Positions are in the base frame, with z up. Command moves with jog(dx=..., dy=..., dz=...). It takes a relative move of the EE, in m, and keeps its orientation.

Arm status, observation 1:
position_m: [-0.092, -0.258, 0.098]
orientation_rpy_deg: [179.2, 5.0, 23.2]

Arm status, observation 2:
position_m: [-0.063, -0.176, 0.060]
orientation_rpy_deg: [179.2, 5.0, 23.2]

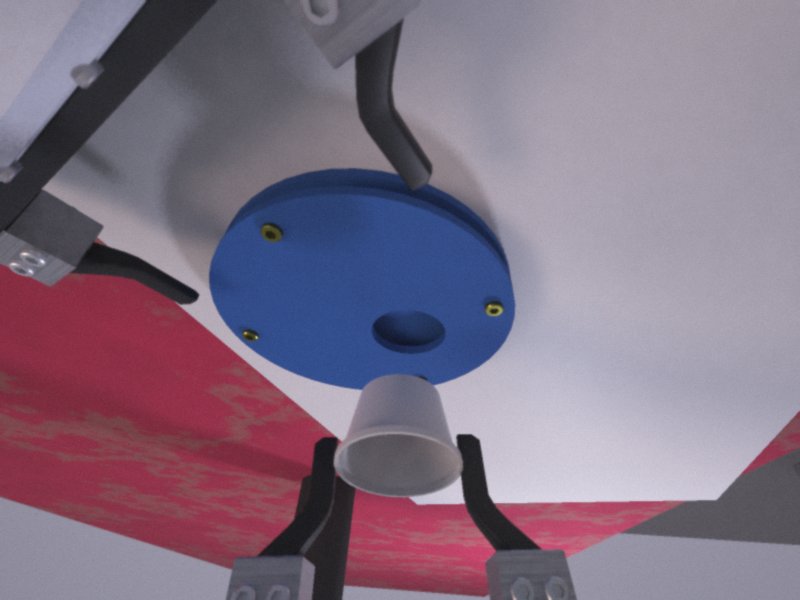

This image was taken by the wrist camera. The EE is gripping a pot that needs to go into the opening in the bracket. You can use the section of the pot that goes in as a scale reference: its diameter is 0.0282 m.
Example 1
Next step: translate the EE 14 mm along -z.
jog(dx=0.000, dy=0.000, dz=-0.014)
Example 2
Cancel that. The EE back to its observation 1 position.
jog(dx=-0.029, dy=-0.082, dz=0.038)
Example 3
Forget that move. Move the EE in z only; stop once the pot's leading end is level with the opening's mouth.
jog(dx=0.000, dy=0.000, dz=-0.032)
